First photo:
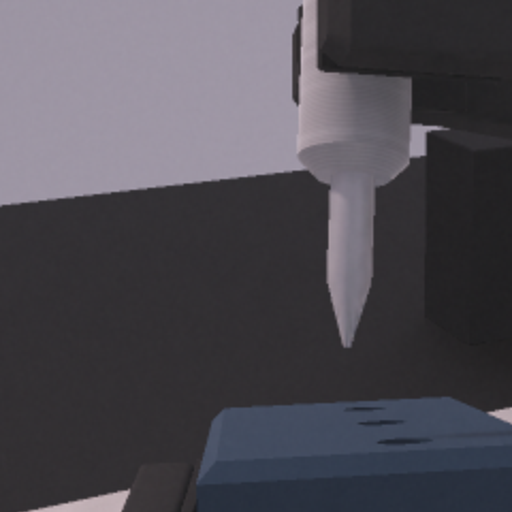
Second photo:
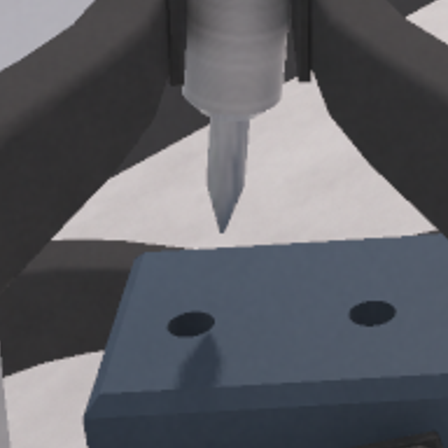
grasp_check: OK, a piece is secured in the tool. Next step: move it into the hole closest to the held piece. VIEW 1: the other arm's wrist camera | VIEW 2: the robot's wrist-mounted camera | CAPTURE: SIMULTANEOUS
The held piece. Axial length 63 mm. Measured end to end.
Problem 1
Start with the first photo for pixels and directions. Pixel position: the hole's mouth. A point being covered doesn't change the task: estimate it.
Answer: (404, 441)
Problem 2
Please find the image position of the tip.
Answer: (346, 347)
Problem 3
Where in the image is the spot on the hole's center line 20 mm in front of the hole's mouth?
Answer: (396, 252)
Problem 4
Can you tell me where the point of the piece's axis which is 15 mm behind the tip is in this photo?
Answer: (351, 212)
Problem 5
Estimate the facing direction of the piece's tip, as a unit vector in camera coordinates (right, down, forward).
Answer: [-0.03, 1.00, -0.04]
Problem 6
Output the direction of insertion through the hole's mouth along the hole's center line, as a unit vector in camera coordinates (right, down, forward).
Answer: [0.04, 0.99, 0.15]
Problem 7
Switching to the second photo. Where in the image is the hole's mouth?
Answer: (190, 324)
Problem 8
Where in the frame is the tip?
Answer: (222, 231)
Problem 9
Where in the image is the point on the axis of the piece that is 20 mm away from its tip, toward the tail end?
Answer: (231, 96)
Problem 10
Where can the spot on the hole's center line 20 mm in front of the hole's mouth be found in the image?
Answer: (171, 184)
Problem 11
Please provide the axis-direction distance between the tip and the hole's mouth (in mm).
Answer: 10
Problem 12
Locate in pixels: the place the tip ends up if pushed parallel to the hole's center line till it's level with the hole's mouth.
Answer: (230, 300)
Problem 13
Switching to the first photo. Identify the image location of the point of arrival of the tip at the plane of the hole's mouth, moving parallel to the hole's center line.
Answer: (351, 439)
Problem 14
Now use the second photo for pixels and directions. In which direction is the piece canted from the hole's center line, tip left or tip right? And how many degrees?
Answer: 9° left
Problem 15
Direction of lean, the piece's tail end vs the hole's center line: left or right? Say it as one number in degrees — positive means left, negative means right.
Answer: -9
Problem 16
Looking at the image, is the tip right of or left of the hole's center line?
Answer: right
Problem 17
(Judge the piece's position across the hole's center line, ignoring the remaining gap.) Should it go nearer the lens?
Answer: Yes
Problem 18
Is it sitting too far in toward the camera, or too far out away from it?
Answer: Too far out away from it
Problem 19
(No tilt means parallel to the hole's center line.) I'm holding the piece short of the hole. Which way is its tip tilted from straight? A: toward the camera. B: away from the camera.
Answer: B
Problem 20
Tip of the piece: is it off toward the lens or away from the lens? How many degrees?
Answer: Away from the lens, 7°
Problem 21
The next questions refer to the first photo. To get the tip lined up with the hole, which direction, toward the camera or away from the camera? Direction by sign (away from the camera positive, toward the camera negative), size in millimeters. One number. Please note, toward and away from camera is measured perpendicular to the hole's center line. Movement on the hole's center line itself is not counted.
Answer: -4
